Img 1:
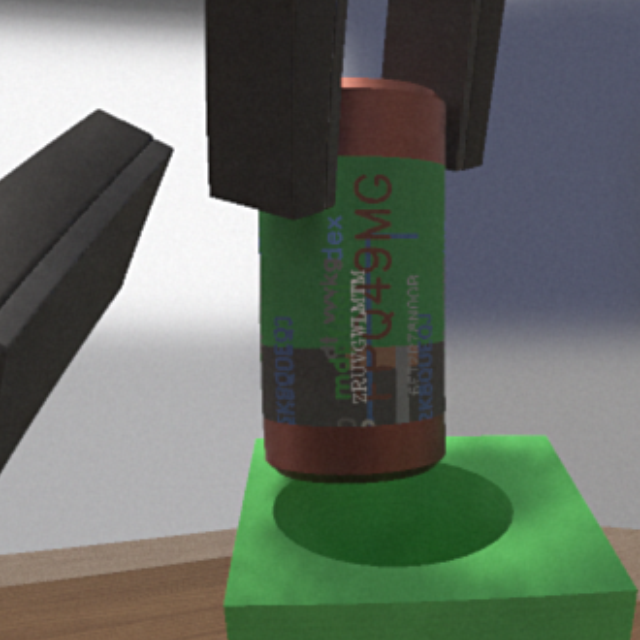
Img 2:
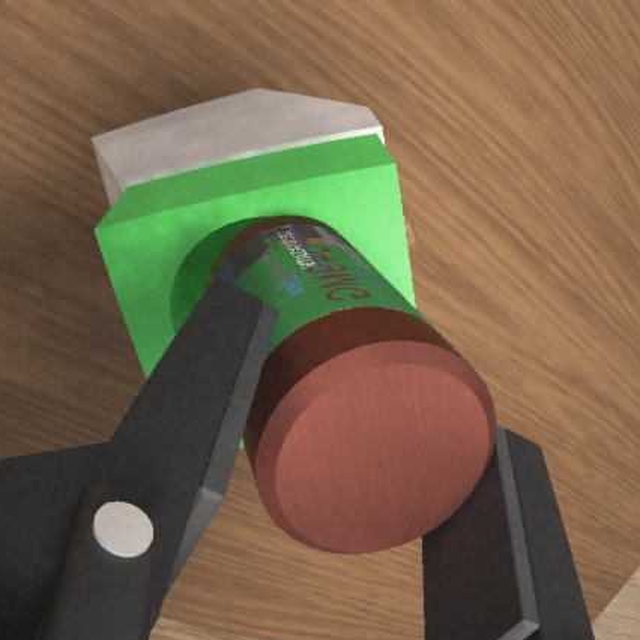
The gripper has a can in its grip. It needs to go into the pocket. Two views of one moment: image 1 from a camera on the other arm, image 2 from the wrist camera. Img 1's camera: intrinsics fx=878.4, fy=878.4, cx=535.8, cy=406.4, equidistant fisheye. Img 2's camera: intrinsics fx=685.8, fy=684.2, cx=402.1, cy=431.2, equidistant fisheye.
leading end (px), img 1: (355, 465)
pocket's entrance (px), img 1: (393, 505)
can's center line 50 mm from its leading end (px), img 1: (351, 175)
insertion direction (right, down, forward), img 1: [-0.07, 0.94, 0.34]
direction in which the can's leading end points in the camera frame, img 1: [-0.01, 0.99, 0.15]
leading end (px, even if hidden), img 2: (283, 288)
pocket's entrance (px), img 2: (266, 309)
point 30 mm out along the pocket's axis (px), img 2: (263, 383)
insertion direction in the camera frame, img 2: [-0.15, -0.58, 0.80]
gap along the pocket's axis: 5.5 mm
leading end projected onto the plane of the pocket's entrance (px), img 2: (283, 278)
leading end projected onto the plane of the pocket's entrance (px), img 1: (355, 493)

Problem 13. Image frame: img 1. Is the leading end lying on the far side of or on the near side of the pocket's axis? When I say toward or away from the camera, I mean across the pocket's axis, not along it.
far side

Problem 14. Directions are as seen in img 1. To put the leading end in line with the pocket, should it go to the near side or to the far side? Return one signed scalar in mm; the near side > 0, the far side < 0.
4.7

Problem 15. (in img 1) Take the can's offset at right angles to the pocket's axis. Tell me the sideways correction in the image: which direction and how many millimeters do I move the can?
Right, 6.5 mm

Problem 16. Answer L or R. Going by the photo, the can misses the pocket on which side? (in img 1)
L

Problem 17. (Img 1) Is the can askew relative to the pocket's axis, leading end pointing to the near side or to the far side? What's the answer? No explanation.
near side

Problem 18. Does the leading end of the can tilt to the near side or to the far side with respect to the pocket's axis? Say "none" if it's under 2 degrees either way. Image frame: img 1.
near side

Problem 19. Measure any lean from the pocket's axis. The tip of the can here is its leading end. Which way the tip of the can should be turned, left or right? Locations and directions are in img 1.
It should be turned to the left.

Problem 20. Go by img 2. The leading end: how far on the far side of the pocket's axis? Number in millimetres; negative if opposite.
-7.3

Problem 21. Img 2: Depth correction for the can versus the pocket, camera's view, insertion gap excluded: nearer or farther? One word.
farther

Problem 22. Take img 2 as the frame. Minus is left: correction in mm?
-3.4 mm

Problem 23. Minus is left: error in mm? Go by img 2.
3.4 mm
